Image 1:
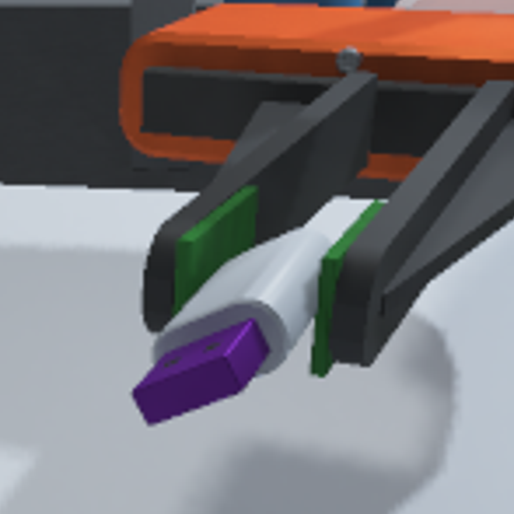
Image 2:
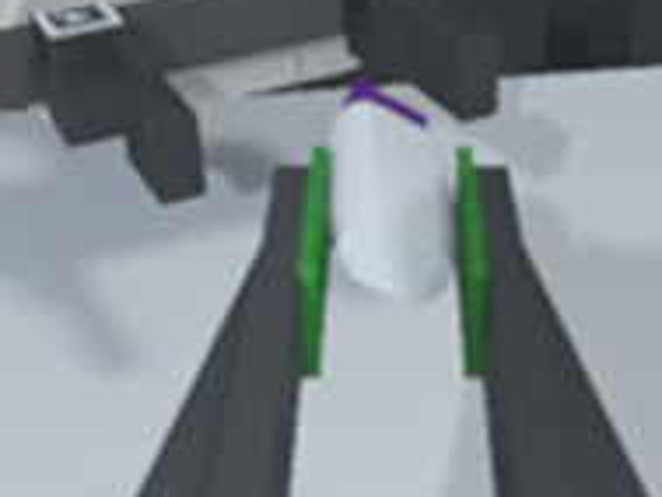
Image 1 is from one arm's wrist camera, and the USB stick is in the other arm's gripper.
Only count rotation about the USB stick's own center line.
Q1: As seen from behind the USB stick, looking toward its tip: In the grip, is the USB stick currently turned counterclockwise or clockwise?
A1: clockwise
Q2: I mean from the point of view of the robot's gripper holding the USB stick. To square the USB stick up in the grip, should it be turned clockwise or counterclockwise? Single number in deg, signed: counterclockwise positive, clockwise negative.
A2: 30.4
